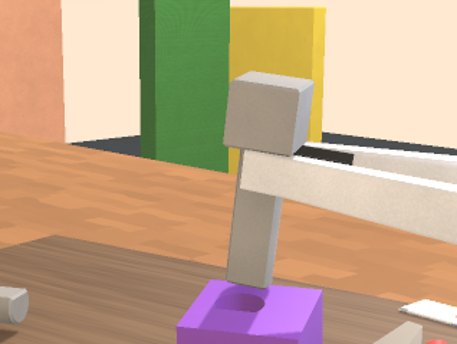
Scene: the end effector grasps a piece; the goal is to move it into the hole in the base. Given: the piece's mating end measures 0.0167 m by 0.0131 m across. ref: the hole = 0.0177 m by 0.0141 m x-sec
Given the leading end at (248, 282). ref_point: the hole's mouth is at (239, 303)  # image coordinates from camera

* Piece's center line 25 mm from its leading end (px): (256, 216)
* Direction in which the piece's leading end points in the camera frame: [-0.09, 0.93, 0.35]
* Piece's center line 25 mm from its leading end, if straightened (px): (246, 217)
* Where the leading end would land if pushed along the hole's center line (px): (248, 288)
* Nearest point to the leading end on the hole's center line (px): (239, 298)
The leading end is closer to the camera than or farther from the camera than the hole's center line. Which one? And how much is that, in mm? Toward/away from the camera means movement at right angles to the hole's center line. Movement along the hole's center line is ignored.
12.6 mm farther
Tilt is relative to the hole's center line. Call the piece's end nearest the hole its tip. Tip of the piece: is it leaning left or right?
Left.
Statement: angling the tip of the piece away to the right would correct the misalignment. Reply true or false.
true
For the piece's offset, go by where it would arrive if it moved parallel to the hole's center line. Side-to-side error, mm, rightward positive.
3.3 mm
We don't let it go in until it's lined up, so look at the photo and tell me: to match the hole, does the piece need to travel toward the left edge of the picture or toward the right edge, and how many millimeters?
Toward the left edge, 3.3 mm
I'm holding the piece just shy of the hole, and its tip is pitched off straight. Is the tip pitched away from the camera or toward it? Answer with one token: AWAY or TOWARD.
TOWARD
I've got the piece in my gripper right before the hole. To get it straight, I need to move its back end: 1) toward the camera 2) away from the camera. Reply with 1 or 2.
1
